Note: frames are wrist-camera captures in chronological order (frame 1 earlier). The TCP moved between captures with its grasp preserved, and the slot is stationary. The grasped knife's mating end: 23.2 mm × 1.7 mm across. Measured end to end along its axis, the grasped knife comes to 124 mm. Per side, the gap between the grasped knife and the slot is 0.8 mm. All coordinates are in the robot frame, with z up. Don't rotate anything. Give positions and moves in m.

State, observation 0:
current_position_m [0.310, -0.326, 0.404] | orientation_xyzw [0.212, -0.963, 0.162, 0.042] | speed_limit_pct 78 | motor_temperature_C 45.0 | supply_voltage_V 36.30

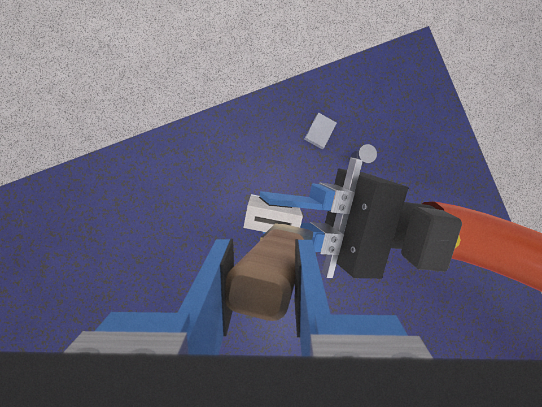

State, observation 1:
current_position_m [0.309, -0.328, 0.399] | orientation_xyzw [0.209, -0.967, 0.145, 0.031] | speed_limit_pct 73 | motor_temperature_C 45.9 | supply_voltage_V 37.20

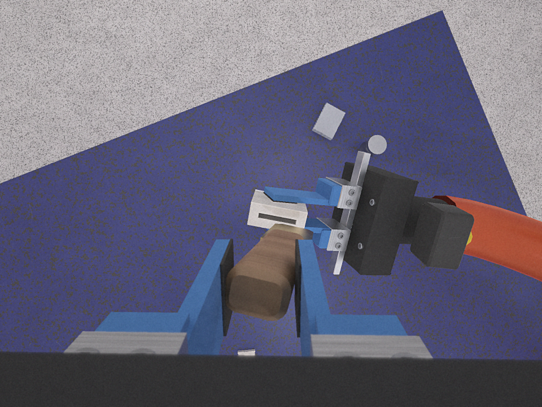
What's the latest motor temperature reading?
45.9 C

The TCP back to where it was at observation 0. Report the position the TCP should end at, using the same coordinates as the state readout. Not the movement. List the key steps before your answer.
Now at [0.309, -0.328, 0.399]
Move by [0.001, 0.002, 0.005]
x: 0.309 + 0.001 = 0.310
y: -0.328 + 0.002 = -0.326
z: 0.399 + 0.005 = 0.404
So: [0.310, -0.326, 0.404]
